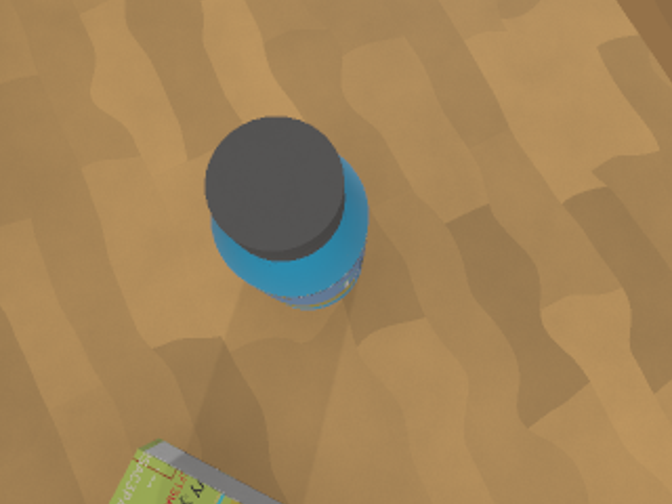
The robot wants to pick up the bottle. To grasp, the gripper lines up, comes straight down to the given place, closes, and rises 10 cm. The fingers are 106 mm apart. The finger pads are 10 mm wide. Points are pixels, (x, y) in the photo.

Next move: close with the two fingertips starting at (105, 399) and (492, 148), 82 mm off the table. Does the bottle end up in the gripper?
No
